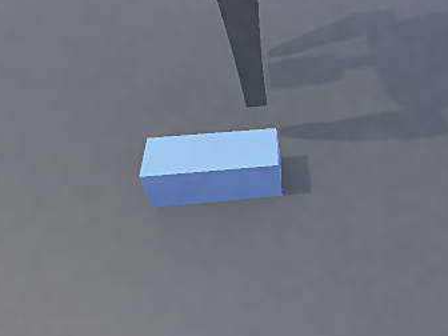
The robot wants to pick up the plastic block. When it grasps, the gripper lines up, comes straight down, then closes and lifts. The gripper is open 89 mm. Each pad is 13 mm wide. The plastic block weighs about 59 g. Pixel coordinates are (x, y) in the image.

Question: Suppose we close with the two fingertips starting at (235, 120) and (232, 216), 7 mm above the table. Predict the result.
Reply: It's held firmly, and lifts cleanly.
